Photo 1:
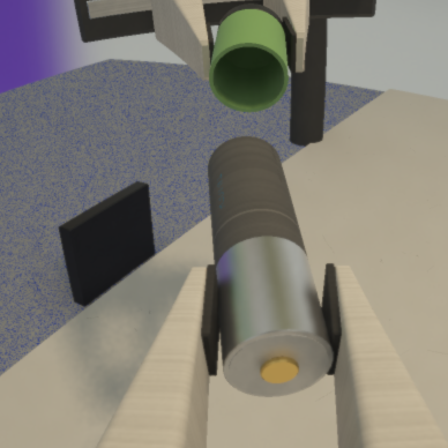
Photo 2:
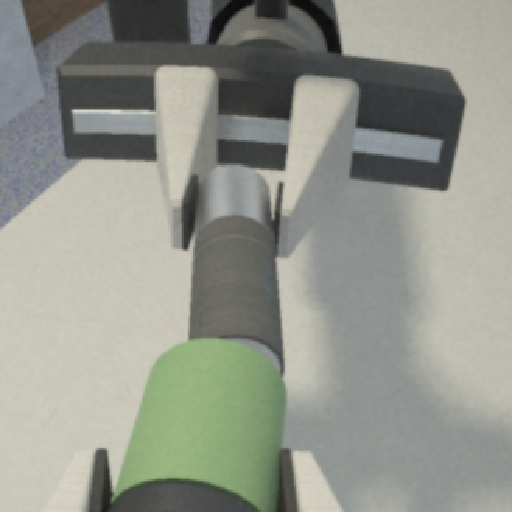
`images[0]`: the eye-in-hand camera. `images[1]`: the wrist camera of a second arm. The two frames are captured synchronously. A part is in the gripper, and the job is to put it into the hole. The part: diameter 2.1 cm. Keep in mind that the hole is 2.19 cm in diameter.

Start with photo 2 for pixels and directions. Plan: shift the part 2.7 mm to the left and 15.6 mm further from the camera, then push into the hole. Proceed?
No. That move goes the wrong way. Swing the part's tail end 7 degrees to the right and 4 degrees further from the camera, pivoting on its tip. Move the part 2.7 mm to the left and 15.6 mm nearer to the camera. Then push it straight in.
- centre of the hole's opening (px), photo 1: (248, 78)
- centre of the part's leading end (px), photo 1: (244, 167)
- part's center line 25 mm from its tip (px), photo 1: (253, 220)
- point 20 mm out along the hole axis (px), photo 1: (246, 111)
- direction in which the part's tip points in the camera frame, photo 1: [-0.12, -0.67, 0.73]
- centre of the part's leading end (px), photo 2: (235, 370)
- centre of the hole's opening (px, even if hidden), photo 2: (216, 393)
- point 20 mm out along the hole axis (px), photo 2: (230, 324)
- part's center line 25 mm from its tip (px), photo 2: (234, 295)
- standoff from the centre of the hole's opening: 24.7 mm
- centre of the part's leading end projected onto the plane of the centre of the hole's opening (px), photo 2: (220, 455)
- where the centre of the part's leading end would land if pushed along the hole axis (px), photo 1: (246, 121)
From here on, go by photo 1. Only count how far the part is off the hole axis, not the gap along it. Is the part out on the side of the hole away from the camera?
Yes
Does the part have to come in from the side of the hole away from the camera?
Yes
